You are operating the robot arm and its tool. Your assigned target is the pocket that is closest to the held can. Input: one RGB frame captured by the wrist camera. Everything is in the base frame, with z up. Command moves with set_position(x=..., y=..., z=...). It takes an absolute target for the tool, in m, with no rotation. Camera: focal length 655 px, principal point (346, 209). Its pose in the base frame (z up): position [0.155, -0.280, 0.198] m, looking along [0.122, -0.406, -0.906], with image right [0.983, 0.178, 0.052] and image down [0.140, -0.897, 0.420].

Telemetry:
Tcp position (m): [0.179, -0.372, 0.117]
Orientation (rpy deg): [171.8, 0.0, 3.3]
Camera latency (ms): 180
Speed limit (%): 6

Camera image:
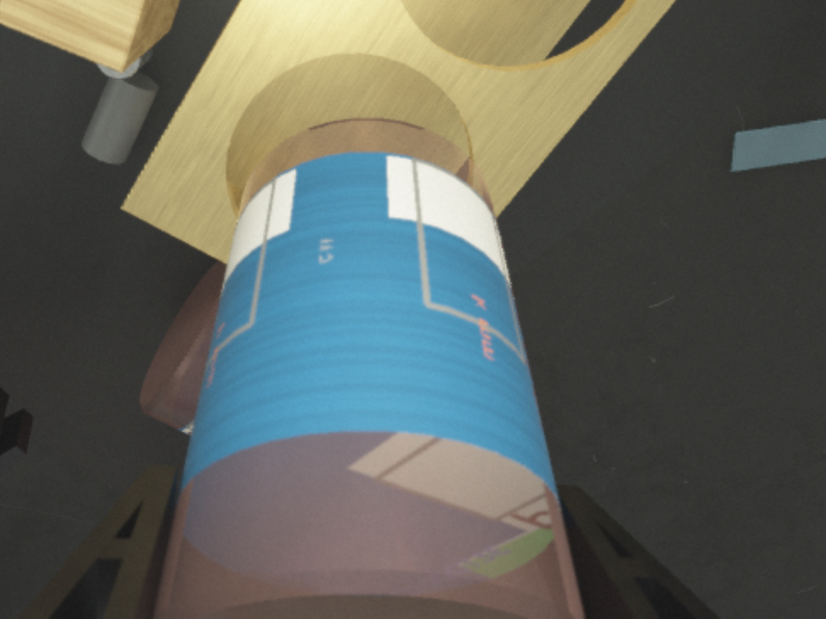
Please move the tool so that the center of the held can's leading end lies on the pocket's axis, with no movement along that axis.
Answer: set_position(x=0.177, y=-0.373, z=0.117)
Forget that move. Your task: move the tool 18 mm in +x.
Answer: set_position(x=0.197, y=-0.372, z=0.117)
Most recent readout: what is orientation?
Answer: [171.8, 0.0, 3.3]
